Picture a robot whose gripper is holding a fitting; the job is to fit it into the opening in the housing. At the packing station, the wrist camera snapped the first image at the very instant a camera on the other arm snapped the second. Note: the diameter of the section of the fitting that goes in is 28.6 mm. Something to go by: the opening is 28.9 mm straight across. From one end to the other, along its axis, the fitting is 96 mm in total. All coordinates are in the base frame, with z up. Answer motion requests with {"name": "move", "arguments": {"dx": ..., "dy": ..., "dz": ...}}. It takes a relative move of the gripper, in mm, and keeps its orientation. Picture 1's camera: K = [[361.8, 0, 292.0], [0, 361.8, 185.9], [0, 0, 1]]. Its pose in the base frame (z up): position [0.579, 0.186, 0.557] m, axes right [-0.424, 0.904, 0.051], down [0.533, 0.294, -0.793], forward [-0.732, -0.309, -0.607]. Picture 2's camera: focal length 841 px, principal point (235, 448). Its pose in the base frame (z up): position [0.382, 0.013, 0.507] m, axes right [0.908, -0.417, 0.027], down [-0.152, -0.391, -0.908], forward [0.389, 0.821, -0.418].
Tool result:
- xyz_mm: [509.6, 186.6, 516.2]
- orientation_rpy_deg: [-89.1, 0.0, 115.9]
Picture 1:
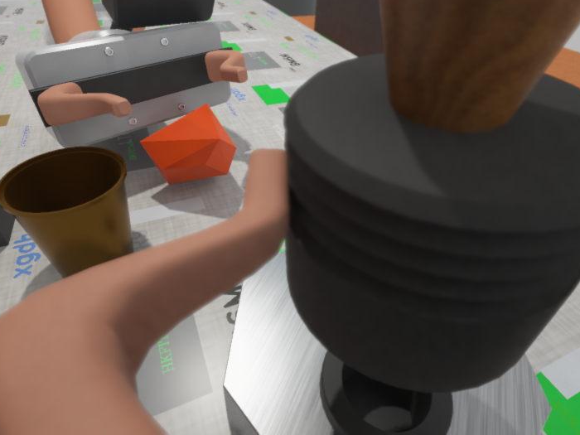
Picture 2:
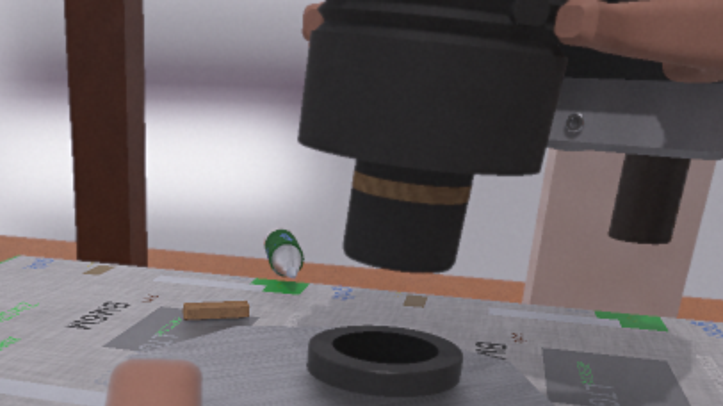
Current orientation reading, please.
[-89.1, 0.0, 115.9]

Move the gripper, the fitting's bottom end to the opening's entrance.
{"name": "move", "arguments": {"dx": 2.9, "dy": 5.5, "dz": -25.2}}

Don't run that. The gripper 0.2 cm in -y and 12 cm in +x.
{"name": "move", "arguments": {"dx": 120.0, "dy": -2.0, "dz": 0.0}}
